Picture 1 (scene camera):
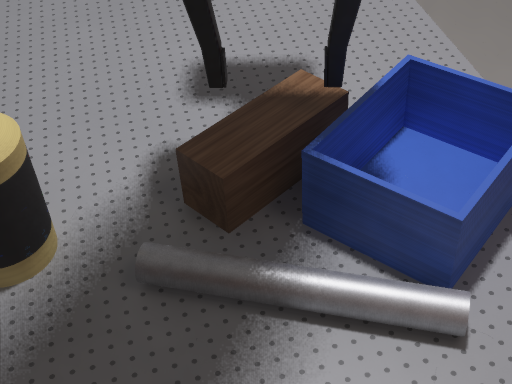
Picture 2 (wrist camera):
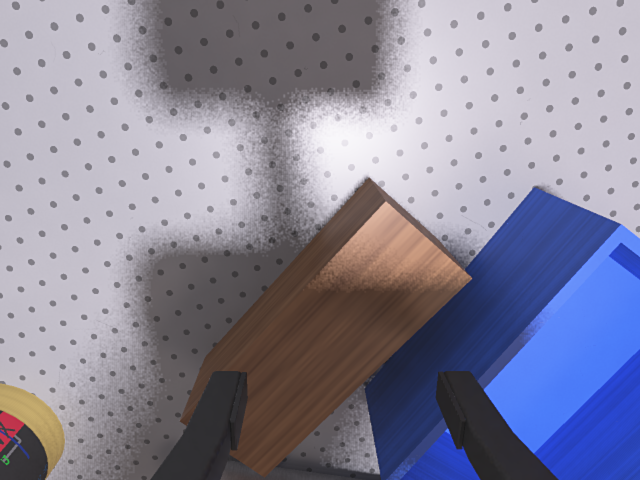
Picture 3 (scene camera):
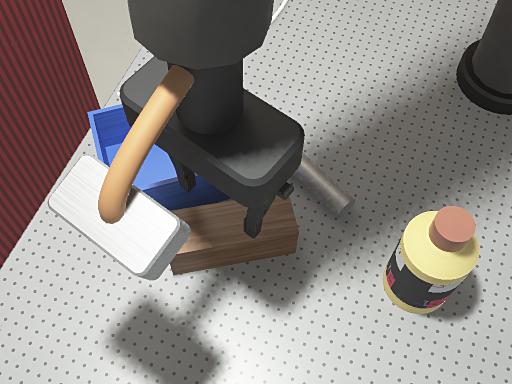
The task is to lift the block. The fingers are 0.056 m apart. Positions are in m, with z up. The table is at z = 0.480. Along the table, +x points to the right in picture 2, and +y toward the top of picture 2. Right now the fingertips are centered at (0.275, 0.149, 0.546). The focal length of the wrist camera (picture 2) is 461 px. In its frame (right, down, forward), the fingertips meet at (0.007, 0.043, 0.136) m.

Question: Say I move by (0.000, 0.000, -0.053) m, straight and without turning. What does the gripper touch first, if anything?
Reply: The block
